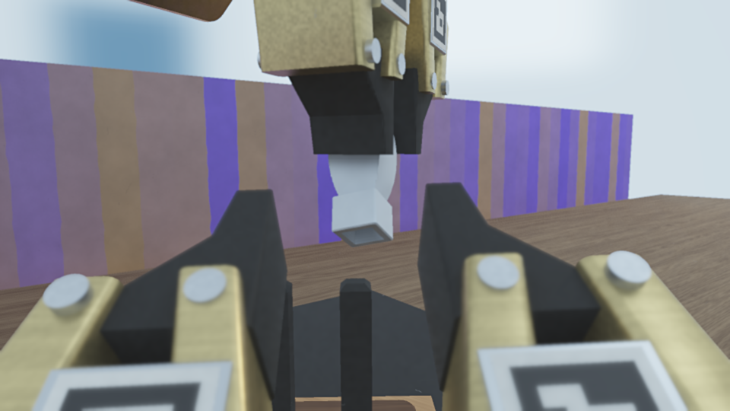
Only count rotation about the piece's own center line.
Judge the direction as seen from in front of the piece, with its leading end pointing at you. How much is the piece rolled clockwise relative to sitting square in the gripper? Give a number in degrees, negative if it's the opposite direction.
4

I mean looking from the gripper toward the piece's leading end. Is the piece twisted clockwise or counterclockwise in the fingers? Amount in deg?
4° counterclockwise

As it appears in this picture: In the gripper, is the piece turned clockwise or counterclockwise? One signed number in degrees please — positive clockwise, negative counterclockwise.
4
